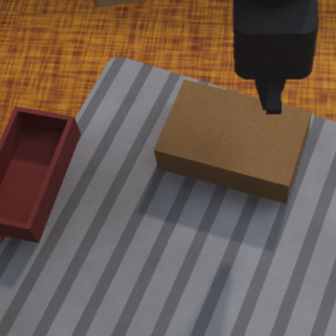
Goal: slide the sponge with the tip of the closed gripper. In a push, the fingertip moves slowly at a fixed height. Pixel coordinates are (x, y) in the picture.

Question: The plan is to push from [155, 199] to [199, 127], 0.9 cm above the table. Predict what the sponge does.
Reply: It slides, and turns clockwise by about 35° (seen from above).
